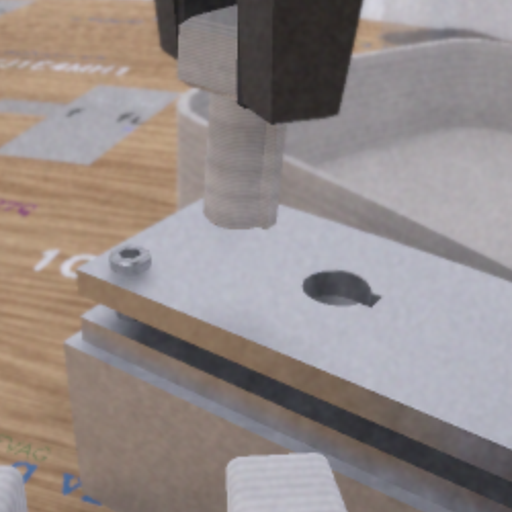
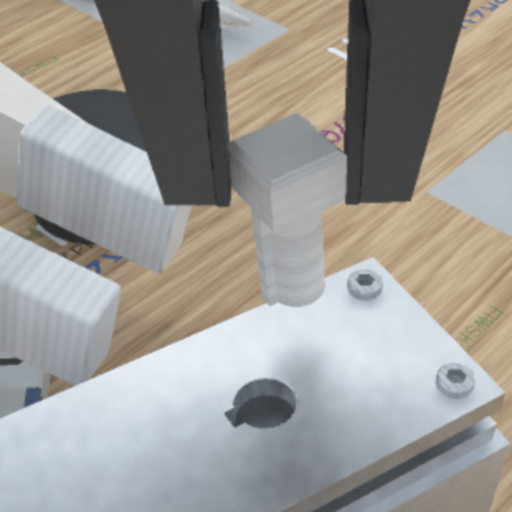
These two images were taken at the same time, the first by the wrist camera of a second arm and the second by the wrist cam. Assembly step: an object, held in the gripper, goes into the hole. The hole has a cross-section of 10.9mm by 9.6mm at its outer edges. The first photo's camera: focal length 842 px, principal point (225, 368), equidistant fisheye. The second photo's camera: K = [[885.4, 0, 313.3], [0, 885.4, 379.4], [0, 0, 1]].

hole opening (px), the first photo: (337, 287)
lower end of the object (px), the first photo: (235, 215)
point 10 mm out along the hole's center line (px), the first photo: (343, 221)
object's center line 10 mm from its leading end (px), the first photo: (240, 144)
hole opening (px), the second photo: (264, 402)
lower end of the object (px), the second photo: (297, 288)
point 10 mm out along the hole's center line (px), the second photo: (262, 358)
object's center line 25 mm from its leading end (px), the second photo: (285, 153)
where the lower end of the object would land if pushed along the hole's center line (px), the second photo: (298, 336)
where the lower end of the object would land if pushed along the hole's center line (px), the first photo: (233, 287)
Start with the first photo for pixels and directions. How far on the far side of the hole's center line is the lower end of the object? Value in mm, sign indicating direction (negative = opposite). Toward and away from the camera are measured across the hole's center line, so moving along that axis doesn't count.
-1.9
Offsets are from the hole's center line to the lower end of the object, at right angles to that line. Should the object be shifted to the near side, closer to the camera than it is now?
No
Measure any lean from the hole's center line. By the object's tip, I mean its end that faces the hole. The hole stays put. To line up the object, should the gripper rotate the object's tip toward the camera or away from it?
Rotate the tip 1.8° toward the camera.
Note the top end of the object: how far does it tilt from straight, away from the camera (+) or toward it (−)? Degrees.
-1.8°
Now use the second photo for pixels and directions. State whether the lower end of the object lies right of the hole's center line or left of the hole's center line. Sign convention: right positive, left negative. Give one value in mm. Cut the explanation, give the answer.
5.5
